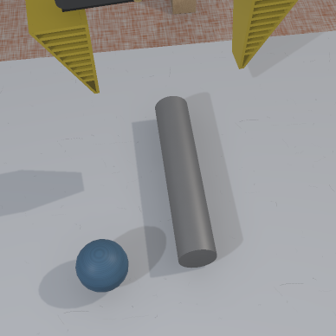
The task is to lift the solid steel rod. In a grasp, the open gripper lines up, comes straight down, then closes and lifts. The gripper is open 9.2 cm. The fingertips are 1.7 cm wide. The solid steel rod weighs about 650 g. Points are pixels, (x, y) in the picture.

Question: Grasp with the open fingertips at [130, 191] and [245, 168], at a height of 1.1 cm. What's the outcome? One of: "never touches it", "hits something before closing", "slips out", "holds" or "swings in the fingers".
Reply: holds
